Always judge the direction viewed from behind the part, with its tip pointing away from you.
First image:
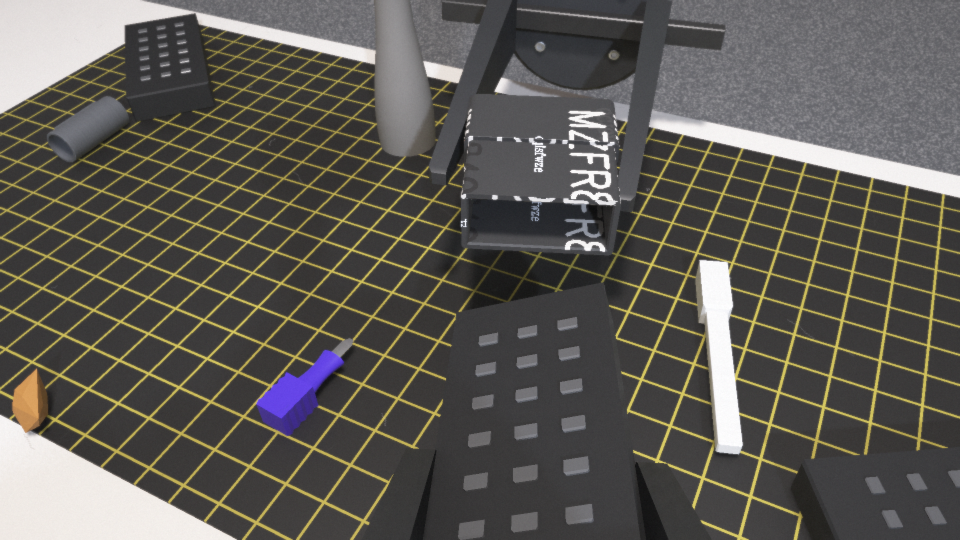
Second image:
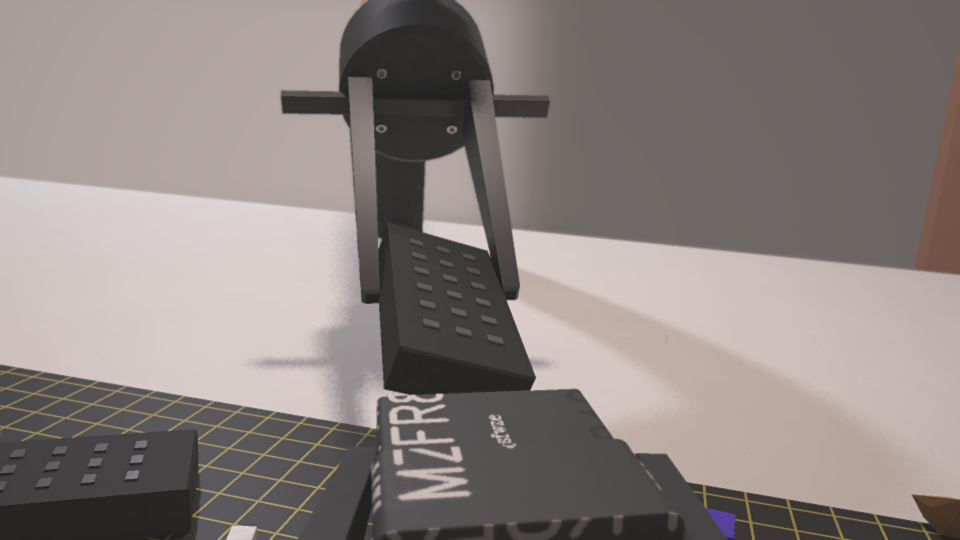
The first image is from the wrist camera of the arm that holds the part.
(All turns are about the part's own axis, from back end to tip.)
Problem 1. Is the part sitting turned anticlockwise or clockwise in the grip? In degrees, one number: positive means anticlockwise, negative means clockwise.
17
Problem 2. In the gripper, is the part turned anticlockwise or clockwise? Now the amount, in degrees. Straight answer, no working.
anticlockwise, 17°
